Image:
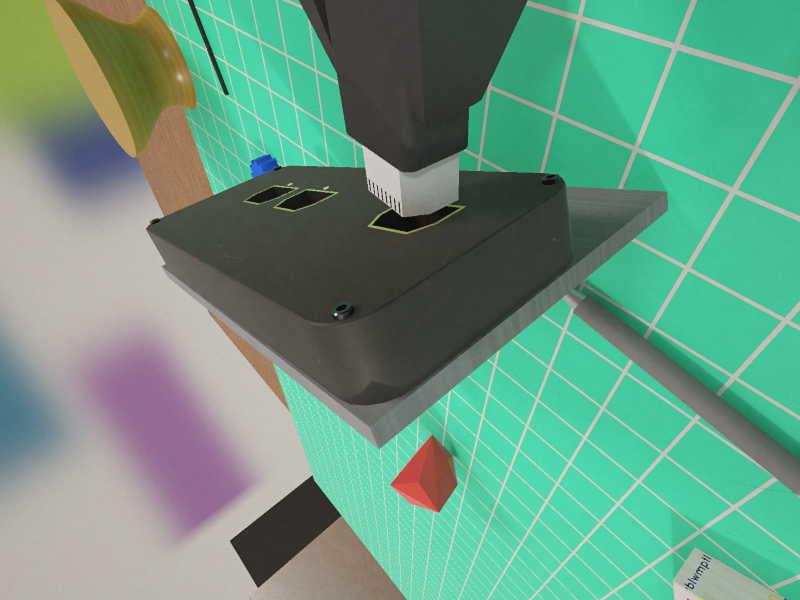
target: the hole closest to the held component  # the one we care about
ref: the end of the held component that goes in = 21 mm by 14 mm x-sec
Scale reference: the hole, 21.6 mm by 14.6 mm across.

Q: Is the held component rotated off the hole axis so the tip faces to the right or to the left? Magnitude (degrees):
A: 10° left
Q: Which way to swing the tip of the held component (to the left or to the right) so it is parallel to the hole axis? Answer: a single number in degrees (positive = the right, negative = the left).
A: 10
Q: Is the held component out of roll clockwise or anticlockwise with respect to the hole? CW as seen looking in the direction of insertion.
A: clockwise
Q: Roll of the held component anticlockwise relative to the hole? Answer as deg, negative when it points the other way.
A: -7
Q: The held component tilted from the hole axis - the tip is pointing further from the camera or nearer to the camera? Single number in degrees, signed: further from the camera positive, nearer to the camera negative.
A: 18
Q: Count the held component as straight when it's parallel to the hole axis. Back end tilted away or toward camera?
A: toward
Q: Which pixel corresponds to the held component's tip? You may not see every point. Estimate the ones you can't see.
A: (408, 192)
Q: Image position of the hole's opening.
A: (410, 216)
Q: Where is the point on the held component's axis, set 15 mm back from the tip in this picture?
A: (404, 135)
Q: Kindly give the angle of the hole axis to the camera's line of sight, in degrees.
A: 71
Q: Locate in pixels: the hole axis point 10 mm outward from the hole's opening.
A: (399, 178)
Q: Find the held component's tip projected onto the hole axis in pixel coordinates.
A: (404, 193)
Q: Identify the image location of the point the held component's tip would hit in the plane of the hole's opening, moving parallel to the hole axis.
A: (415, 215)
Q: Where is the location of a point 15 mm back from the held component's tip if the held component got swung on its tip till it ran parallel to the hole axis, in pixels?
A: (391, 131)
